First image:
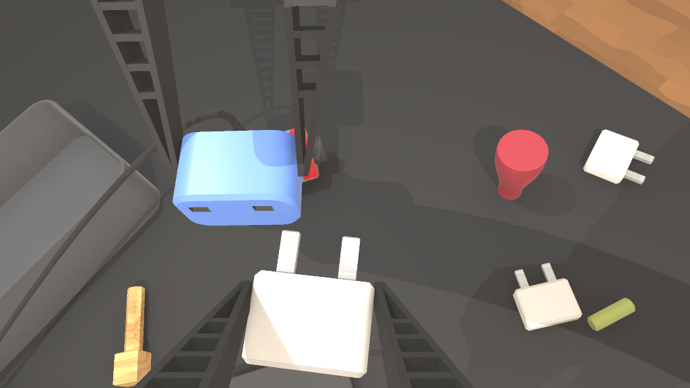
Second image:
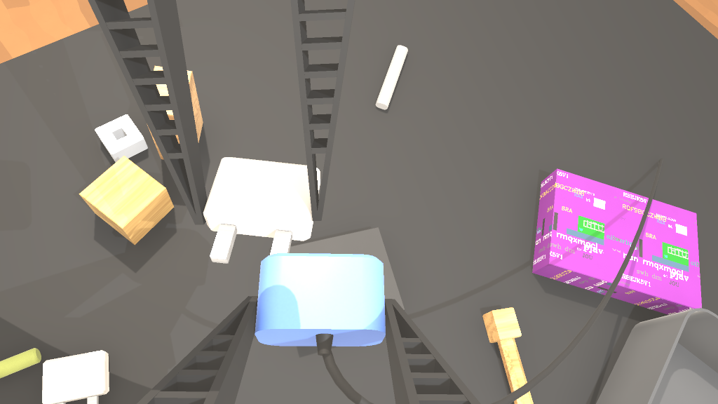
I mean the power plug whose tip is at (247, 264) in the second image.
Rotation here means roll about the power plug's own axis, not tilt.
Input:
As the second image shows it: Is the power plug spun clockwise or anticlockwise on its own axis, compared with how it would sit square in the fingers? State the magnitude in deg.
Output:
clockwise, 5 degrees
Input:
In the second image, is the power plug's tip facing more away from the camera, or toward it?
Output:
toward
